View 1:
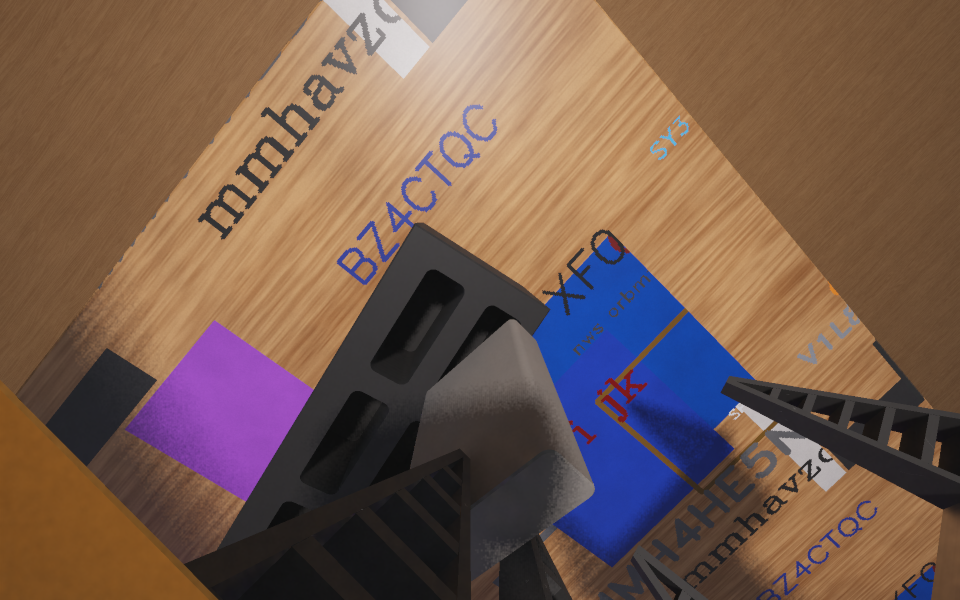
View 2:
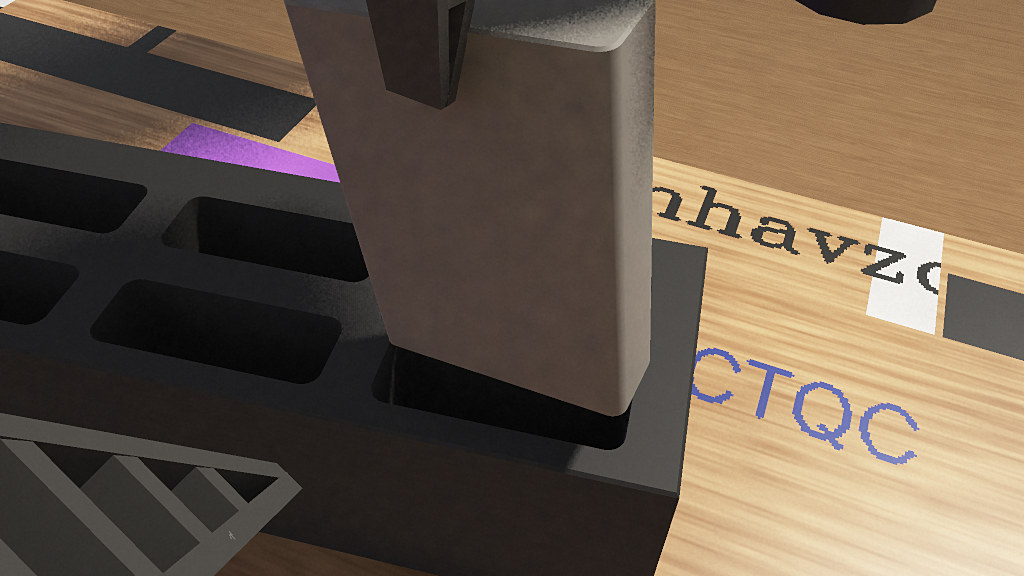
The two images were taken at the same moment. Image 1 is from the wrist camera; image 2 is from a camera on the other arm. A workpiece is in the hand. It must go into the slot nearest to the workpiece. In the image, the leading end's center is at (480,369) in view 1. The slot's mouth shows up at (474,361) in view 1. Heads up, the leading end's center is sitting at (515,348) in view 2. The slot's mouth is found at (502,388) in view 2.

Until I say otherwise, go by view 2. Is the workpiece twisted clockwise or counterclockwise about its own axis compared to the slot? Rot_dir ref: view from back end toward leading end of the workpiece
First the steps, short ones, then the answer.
Across its leading end, its midline runs from (407,315) to (635,386)
Matched to the slot, that would run from (395,335) to (643,363)
So it's rolled about 13° clockwise
So: clockwise
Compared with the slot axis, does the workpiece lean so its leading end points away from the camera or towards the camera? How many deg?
2° towards
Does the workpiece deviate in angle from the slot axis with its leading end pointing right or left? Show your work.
Leading end at (515,348)
50 mm back along its center line: (479,120)
If it were straight, that would be at (523,125)
The difference has a component of 44.4 px left
At about 7.03 px/mm, that's 44.4 / 7.03 = 6.3 mm
Its back end leans asin(6.3 / 50) = 7° that way, so its leading end points right
So: right
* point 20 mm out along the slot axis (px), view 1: (479,382)
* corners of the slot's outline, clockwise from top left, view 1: (489,302), (524,323), (461,417), (426,398)
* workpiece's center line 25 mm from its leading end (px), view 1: (482,408)
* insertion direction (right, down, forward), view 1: [-0.10, -0.20, 0.97]
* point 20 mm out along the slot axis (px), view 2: (504,321)
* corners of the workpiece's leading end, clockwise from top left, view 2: (426,290), (650,356), (620,418), (387,342)
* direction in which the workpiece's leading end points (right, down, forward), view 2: [0.10, 0.71, 0.70]
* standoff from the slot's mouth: 12.7 mm
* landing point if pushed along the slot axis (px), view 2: (513,390)
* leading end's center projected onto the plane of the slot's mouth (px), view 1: (477,357)
